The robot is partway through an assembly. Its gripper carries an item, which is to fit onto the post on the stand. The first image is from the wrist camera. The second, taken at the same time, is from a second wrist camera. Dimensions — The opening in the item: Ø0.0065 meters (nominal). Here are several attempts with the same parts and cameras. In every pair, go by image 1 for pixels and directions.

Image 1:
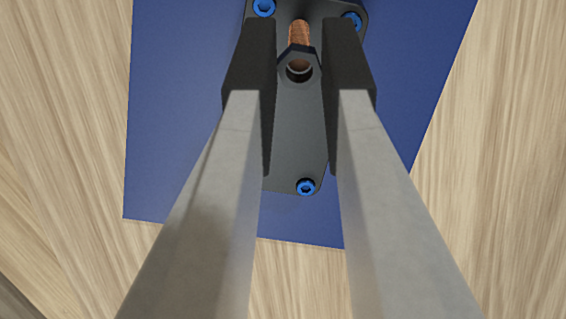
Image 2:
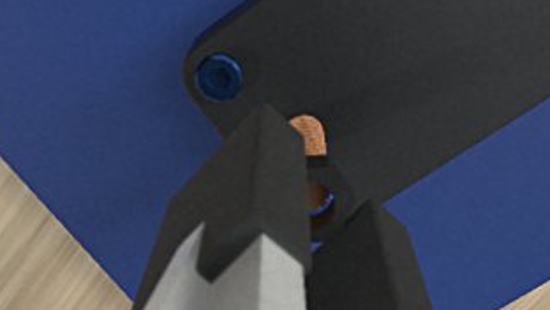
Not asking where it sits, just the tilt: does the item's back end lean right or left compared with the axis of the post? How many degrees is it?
0°

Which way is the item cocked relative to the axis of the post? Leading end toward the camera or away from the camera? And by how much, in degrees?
0°

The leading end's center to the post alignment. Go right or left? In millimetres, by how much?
0 mm

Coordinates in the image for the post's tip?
(299, 61)

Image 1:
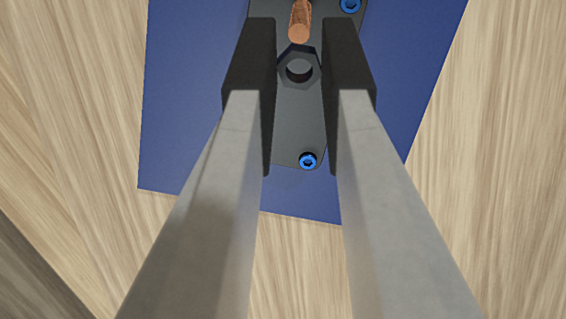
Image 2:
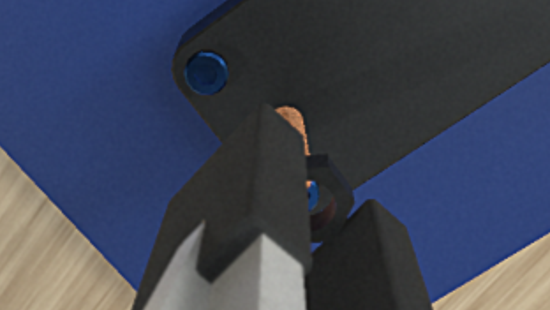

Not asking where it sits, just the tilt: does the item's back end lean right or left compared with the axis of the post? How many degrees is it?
3° right

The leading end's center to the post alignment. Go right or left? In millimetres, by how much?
1 mm left

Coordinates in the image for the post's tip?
(298, 34)
